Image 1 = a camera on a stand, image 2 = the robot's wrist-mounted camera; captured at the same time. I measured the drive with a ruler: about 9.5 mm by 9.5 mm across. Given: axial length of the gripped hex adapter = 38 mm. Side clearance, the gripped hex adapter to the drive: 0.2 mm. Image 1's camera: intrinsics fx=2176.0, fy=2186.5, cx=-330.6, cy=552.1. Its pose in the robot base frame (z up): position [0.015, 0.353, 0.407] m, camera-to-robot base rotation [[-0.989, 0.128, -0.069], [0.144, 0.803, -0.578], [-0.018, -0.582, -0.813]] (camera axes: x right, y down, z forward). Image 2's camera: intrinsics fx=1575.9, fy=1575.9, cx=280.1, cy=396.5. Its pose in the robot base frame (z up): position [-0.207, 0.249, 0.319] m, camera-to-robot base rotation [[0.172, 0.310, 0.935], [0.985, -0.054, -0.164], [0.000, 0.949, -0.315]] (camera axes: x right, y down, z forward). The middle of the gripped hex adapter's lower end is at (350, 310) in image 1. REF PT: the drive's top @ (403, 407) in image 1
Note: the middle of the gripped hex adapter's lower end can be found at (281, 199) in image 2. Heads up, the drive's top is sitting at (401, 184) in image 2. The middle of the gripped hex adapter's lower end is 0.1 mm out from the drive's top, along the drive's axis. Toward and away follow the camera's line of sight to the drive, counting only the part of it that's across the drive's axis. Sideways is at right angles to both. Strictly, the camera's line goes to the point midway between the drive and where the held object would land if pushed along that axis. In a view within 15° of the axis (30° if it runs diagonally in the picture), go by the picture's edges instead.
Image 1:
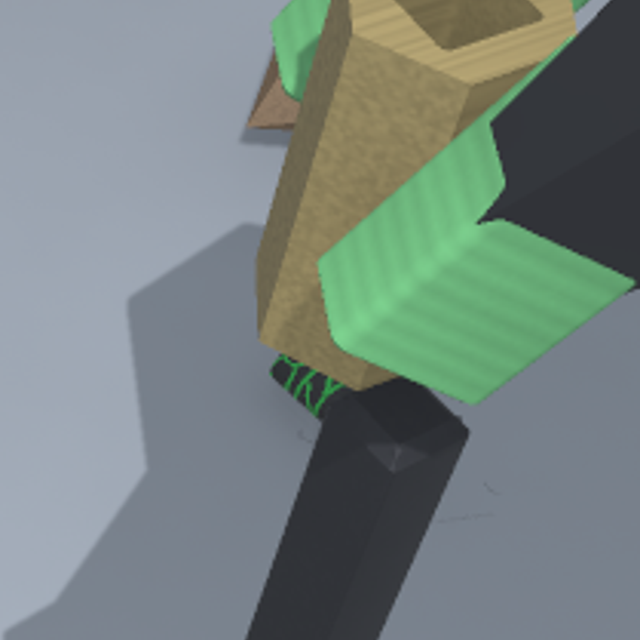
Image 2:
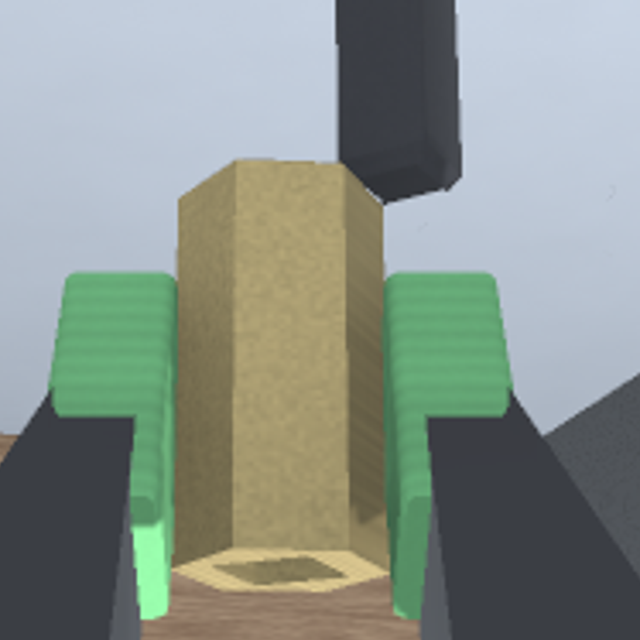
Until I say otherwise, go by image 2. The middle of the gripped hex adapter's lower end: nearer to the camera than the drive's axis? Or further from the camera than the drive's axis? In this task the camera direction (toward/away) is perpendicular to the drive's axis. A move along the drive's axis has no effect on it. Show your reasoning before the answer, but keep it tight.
Image 2: leading end at (281, 199), drive at (401, 184)
Image 1: leading end at (350, 310), drive at (403, 407)
Let g be the gap along the axis, d the offset away from image 2's camera, and s the offset to the right in image 2
s ≈ -11.8 mm
In image 2 it looks 1.1 mm out along the axis: 0.9 g + 0.44 d + 0.02 s = 1.1
In image 1 it looks -7.8 mm across the axis (right is positive): -0.89 d + 0.46 s = -7.8
Solving: g = 0.2 mm, d = 2.7 mm
Final answer: Further

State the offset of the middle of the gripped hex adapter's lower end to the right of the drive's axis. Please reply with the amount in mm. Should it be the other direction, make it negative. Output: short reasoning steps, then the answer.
Leading end at (281, 199), drive at (401, 184)
Gap along the axis ≈ 0.1 mm
Pushed straight on, it lands at (281, 198)
Its miss has a component of 120.0 px to the left
Scale that way ≈ 10.13 px/mm
Offset = 120.0 / 10.13 = 11.8 mm
Final answer: -11.8

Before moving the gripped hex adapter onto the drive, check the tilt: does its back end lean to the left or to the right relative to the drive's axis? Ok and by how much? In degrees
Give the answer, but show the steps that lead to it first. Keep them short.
Leading end at (281, 199)
30 mm back along its center line: (281, 491)
If it were straight, that would be at (281, 491)
The difference has a component of 0.0 px to the left
At about 10.67 px/mm, that's 0.0 / 10.67 = 0.0 mm
Its back end leans asin(0.0 / 30) = 0° that way
Final answer: 0°

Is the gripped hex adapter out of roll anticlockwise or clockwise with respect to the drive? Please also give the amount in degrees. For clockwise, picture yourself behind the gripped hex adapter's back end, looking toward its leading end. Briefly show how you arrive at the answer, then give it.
Across its leading end, its midline runs from (202, 215) to (363, 183)
Matched to the drive, that would run from (206, 218) to (360, 179)
So it's rolled about 6° clockwise
Final answer: 6° clockwise
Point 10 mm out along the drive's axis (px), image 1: (432, 335)
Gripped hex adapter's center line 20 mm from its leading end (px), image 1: (404, 157)
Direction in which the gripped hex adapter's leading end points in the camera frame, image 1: [0.02, 0.58, 0.81]
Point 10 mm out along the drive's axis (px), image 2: (403, 279)
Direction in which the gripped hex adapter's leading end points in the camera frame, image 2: [0.00, -0.95, 0.32]
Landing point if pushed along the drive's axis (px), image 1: (350, 311)
